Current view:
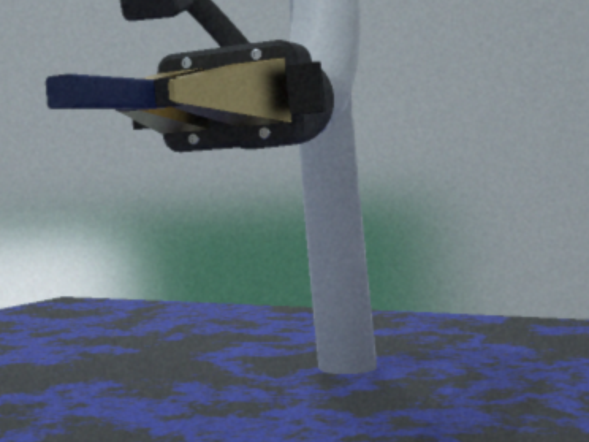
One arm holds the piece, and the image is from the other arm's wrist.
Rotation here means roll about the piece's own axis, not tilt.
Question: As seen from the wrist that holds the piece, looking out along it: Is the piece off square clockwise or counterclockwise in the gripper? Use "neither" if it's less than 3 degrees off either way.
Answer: neither
